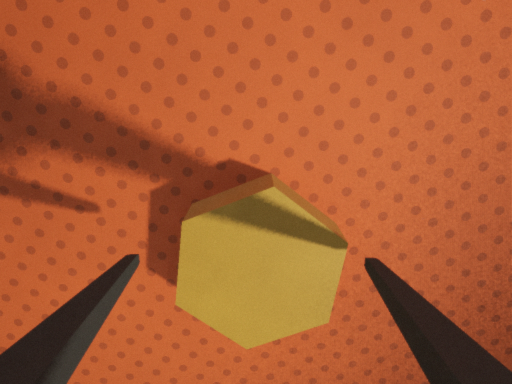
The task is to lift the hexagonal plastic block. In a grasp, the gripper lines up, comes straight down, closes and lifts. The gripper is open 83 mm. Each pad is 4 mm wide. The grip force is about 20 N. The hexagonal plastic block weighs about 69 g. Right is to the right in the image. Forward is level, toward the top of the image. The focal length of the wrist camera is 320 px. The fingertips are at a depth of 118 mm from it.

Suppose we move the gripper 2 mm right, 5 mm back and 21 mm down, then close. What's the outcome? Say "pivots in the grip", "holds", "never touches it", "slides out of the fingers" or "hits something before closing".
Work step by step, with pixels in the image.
Open fingertips: [162, 244] and [353, 246]
Their height above the table: 9 mm
Way in: clear.
The fingers overlap it by 12 mm from their tips.
Width at the pads: 65 mm
Once gripped, the pads press on it about 5° from head-on.
Weight: about 69 g
Center of mass: [258, 261], 7 mm horizontally from the middle of where it's gripped
The pads can hold that.
Answer: holds

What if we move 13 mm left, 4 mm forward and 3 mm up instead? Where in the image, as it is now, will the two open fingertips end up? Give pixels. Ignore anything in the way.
[99, 253] and [333, 257]

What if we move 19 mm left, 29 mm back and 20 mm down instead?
[120, 294] and [302, 296]
